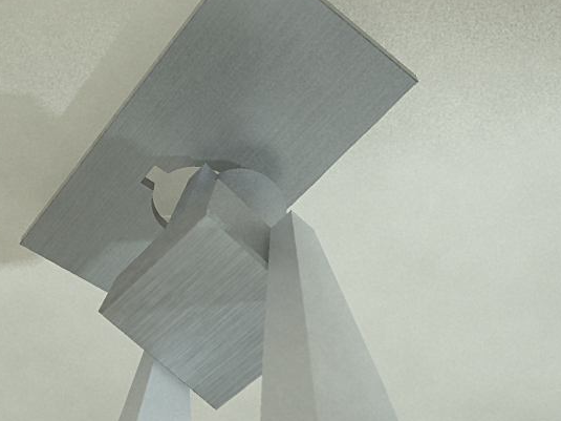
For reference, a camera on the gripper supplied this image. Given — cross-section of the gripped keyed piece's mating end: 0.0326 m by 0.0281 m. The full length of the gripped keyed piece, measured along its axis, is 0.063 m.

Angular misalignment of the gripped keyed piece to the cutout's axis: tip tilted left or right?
Right
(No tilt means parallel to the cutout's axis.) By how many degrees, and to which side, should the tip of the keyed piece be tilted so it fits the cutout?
7° to the left
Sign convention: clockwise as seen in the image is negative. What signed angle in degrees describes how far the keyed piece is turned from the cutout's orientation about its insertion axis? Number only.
-4
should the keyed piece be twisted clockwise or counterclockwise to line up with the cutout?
counterclockwise
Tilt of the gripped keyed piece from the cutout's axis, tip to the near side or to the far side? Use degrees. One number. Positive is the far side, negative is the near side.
+12
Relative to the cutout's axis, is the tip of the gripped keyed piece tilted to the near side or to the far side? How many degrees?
Far side, 12°
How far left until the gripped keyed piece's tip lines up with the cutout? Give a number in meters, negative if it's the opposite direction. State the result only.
+0.0143
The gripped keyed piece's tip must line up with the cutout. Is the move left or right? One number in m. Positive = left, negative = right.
+0.0143
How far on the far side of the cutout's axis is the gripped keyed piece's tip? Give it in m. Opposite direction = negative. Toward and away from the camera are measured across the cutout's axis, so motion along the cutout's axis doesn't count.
-0.0052
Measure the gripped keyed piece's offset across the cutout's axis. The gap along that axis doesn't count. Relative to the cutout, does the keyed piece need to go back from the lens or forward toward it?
Back from the lens, 5.2 mm.
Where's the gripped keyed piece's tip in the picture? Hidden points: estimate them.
(241, 211)
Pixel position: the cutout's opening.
(196, 205)
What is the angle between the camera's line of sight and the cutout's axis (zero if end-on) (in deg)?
35°
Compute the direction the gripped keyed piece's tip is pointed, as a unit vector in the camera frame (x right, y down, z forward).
[0.14, -0.48, 0.87]
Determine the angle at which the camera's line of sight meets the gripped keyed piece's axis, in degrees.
24°
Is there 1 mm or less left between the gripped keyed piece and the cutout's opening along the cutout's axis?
No
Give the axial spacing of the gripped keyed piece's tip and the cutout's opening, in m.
0.0105 m
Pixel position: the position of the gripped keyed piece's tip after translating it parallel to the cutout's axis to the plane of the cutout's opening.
(240, 192)
